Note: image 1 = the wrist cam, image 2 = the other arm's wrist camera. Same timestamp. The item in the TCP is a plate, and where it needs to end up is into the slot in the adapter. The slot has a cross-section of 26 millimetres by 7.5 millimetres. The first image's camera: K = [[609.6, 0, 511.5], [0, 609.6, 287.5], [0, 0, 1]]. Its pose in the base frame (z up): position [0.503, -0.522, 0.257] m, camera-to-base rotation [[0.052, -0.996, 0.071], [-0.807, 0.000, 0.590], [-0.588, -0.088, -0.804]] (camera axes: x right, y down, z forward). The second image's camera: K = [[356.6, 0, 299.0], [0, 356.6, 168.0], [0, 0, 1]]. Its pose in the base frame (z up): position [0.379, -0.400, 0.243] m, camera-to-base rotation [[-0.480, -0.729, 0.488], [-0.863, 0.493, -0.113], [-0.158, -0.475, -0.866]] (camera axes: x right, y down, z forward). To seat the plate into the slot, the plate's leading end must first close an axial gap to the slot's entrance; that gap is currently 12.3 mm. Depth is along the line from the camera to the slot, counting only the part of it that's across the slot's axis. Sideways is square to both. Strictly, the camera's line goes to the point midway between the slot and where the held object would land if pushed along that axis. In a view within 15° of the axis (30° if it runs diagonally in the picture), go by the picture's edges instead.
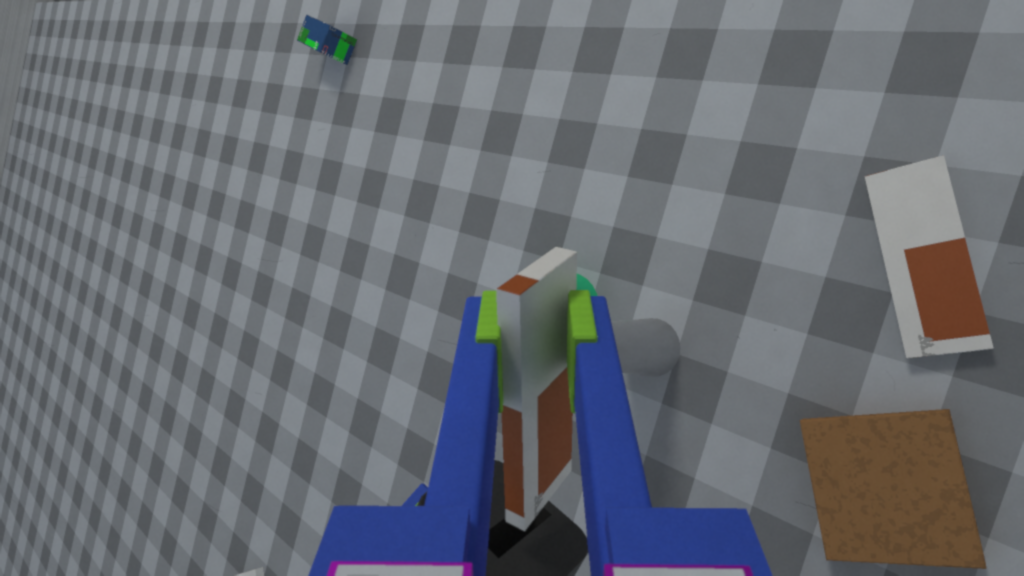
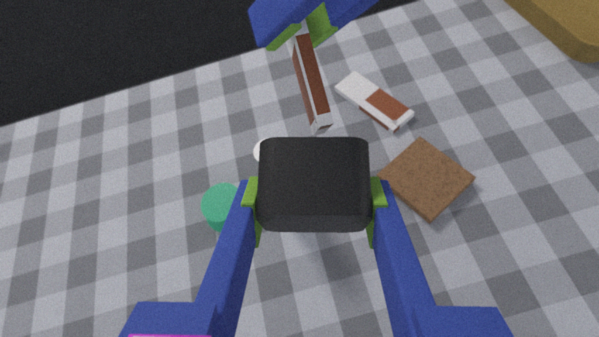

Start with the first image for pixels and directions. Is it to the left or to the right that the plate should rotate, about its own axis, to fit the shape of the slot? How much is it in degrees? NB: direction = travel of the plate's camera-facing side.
Left, 5 degrees
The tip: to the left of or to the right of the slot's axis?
Right
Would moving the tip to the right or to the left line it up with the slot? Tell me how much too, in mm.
Left, 2 mm
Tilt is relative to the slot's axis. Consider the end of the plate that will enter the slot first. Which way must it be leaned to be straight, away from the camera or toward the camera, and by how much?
Toward the camera, 12°
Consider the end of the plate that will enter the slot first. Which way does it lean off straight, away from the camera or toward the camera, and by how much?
Away from the camera, 12°
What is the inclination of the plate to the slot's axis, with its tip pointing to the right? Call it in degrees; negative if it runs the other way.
19
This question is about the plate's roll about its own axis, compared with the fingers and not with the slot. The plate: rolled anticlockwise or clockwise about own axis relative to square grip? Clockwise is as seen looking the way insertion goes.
Clockwise
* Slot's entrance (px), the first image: (516, 525)
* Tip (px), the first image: (540, 495)
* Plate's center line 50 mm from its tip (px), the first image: (539, 335)
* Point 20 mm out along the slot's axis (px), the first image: (544, 471)
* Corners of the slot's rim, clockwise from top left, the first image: (477, 538), (532, 497), (551, 514), (498, 558)
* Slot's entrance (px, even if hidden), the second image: (319, 156)
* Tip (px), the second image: (322, 130)
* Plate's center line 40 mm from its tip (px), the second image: (298, 40)
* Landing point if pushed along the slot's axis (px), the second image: (323, 157)
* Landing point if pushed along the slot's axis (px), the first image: (523, 527)
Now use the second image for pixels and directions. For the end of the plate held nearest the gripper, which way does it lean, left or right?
left
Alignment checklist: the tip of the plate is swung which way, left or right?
right
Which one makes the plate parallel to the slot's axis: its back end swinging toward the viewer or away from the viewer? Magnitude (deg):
Away, 17 degrees
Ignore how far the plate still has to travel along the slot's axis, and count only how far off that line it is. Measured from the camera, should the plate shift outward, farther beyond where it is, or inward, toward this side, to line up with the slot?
Inward
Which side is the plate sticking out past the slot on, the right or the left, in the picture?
right
